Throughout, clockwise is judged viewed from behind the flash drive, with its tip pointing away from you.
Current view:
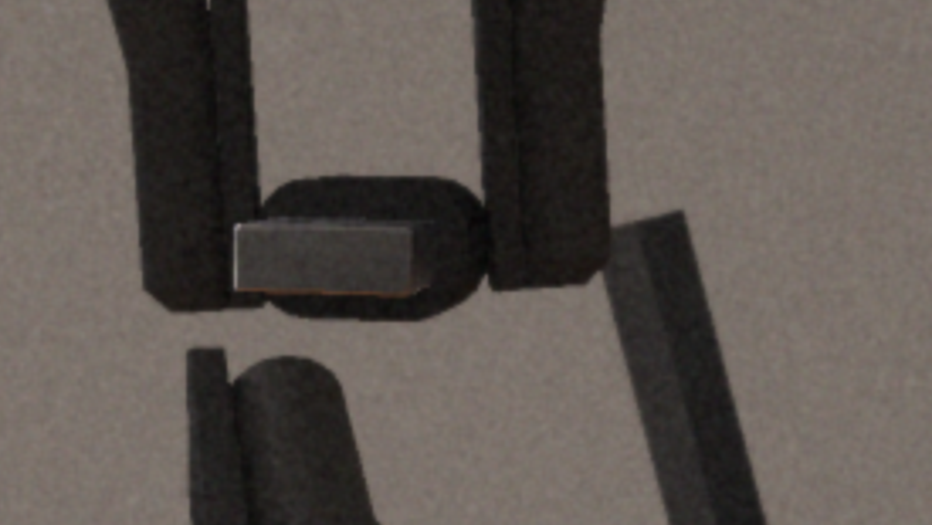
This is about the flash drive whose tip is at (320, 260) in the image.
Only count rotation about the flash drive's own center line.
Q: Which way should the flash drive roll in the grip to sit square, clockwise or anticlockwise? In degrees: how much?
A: Clockwise, 5°
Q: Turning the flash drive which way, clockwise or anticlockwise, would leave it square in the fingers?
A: Clockwise
